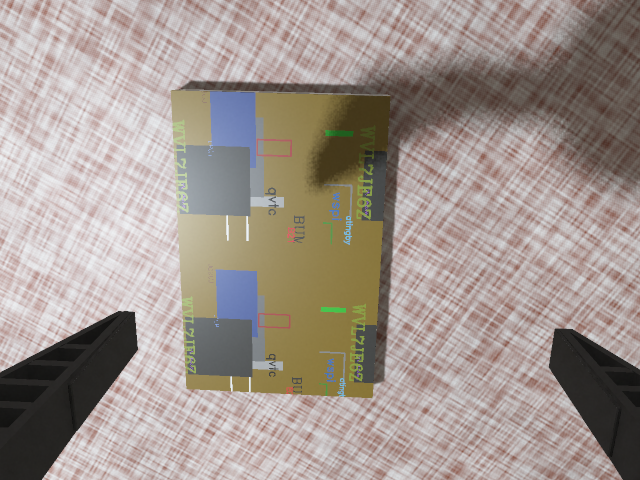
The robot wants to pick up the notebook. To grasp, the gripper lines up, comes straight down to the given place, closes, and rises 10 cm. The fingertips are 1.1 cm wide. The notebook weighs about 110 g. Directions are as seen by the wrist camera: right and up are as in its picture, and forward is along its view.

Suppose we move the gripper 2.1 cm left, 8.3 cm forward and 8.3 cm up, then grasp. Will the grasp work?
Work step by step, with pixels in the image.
Open fingertips: [149, 100] and [415, 106]
Their height above the table: 0.4 cm
Way in: clear.
The fingers overlap it by 0.8 cm from their tips.
Width at the pads: 8.7 cm
Once gripped, the pads press on it head-on.
Weight: about 110 g
Center of mass: [280, 251], 6.5 cm horizontally from the middle of where it's gripped
The pads can hold that.
Answer: Yes.
